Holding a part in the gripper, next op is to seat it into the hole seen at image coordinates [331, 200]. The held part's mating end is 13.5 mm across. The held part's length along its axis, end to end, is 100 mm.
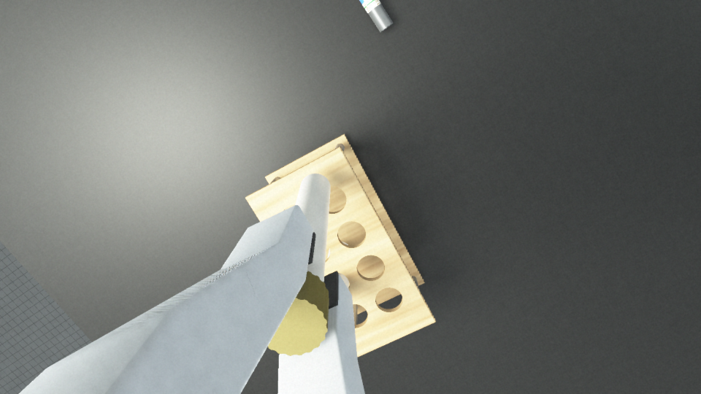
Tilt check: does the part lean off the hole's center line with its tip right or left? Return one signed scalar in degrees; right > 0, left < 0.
-4
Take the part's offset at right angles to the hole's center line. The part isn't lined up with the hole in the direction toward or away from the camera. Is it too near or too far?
Too near
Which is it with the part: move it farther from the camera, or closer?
Move it farther from the camera, 7.1 mm.
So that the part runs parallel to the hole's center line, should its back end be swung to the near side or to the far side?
Near side
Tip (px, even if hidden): (315, 186)
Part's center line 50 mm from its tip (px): (307, 235)
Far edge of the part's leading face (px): (311, 198)
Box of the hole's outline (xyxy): [317, 185, 346, 213]
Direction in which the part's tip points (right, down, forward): [-0.03, -0.36, 0.93]
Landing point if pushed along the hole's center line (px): (318, 180)
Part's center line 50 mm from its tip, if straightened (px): (300, 223)
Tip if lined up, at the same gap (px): (330, 207)
